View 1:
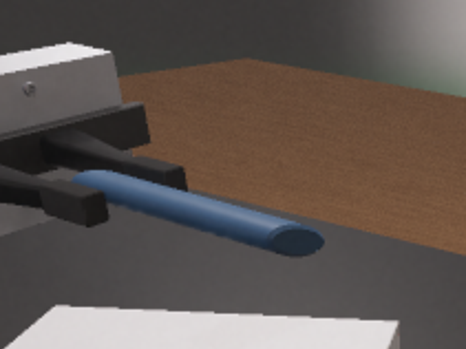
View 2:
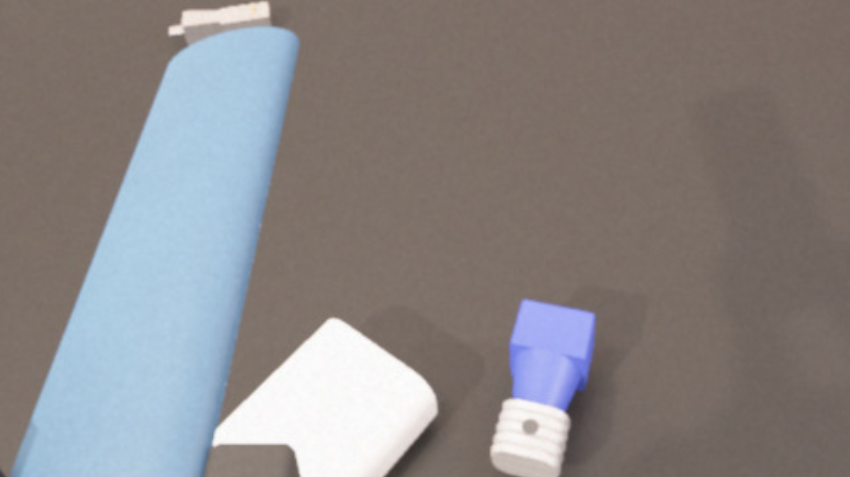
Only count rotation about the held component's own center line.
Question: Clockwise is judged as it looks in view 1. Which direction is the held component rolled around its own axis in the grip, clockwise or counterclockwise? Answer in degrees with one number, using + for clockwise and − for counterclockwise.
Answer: 20

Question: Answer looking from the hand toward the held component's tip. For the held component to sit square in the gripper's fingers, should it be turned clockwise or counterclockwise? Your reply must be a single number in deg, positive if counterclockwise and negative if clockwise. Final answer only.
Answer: -20
